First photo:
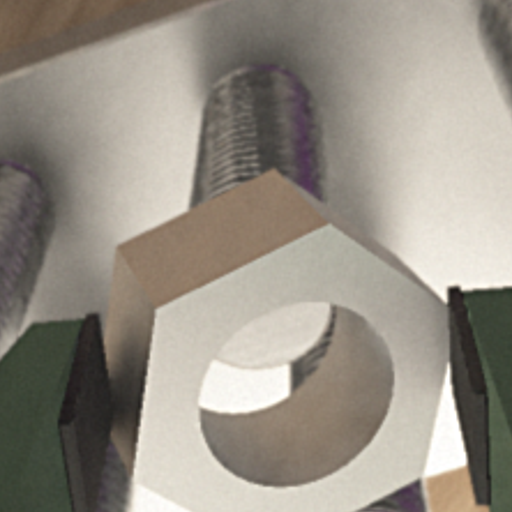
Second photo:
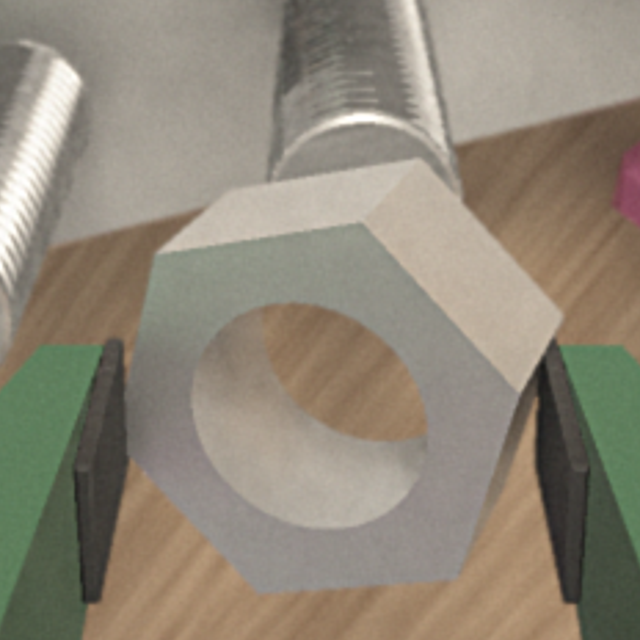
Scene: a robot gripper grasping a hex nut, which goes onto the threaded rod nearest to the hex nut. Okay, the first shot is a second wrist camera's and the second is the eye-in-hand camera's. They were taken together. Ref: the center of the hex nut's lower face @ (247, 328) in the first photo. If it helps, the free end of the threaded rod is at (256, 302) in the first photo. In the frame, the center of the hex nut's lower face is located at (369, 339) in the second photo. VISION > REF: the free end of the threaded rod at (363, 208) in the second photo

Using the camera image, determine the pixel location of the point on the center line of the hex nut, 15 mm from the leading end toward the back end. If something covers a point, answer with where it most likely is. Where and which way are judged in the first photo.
(292, 388)
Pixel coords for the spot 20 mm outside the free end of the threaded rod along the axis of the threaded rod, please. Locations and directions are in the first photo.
(253, 379)
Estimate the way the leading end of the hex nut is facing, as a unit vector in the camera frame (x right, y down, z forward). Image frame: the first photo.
[-0.32, -0.39, 0.87]
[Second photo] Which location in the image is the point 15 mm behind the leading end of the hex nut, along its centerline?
(315, 408)
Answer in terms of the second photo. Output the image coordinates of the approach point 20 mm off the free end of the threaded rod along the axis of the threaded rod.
(367, 289)
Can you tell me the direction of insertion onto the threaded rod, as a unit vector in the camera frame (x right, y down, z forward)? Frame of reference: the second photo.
[0.00, -0.42, 0.91]
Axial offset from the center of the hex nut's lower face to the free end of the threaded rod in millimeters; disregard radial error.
19 mm
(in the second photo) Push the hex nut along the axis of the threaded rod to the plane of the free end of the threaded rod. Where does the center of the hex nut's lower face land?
(365, 261)
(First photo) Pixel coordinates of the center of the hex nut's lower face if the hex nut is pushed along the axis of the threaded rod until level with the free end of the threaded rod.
(250, 260)
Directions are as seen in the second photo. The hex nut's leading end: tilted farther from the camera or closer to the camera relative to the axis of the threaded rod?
Farther
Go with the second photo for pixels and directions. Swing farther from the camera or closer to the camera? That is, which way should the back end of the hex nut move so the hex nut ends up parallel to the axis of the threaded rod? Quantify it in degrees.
Farther, 1.9°
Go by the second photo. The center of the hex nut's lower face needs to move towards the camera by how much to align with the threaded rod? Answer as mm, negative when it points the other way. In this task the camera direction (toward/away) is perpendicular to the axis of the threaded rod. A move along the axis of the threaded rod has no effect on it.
+6
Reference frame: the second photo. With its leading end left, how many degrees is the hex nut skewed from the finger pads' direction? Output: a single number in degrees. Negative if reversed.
-18.6
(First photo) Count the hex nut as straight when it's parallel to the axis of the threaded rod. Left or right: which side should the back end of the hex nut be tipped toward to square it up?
Left
